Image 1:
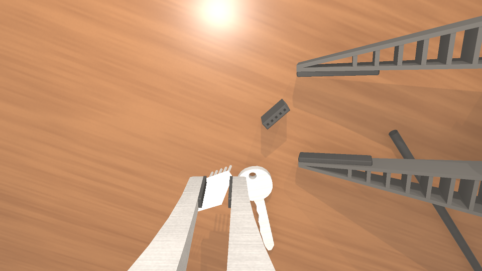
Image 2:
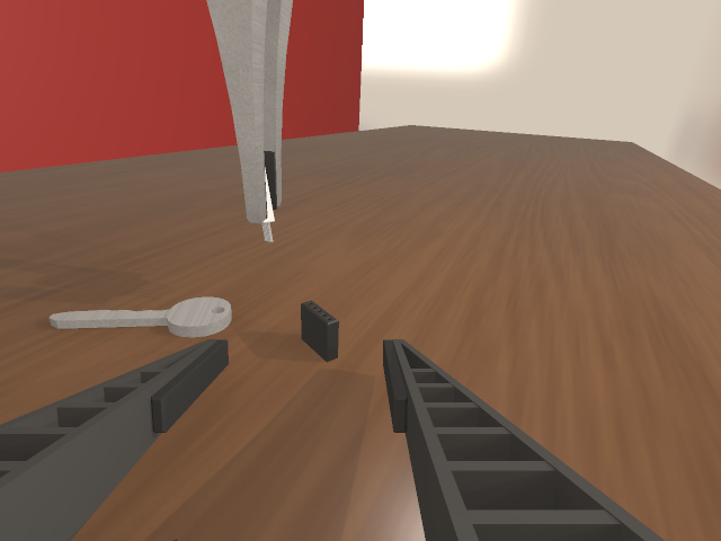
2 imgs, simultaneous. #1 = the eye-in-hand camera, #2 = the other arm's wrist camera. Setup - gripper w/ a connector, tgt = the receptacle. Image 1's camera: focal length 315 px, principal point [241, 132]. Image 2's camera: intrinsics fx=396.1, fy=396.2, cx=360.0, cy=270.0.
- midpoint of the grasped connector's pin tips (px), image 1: [221, 169]
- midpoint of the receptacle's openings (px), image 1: [276, 117]
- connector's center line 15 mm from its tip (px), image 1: [211, 190]
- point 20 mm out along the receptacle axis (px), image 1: [281, 131]
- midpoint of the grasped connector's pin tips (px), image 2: [268, 241]
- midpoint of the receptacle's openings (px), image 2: [319, 310]
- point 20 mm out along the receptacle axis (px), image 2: [319, 243]
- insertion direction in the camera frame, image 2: [-0.05, 0.91, 0.40]
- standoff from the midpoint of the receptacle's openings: 10.2 mm
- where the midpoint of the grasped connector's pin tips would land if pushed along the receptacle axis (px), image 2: [270, 269]
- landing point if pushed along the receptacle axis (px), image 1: [222, 159]
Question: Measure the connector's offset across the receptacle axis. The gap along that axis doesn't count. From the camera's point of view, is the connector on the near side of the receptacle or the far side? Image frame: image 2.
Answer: The far side.
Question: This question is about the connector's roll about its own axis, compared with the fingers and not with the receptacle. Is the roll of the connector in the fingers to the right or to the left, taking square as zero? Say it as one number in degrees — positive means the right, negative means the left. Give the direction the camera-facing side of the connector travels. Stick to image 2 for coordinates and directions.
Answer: 30.6
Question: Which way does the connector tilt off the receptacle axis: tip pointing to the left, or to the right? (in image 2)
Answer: right
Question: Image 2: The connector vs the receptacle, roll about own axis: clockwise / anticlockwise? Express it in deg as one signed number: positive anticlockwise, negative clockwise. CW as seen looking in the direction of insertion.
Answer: -13.7
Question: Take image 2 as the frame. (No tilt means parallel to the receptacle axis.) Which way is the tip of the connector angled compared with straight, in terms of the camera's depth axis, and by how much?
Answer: Toward the camera, 15.4°
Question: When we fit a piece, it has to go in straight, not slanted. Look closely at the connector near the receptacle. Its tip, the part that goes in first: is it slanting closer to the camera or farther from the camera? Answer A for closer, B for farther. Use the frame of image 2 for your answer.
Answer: A
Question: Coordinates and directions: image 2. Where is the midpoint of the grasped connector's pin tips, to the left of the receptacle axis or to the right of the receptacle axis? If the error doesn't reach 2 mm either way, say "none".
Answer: left
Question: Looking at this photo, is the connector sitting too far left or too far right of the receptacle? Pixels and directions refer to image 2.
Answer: It's sitting too far left.
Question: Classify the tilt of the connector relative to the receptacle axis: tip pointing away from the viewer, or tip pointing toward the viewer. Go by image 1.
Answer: toward
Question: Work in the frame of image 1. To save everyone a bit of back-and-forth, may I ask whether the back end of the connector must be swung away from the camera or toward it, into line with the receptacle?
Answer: Toward
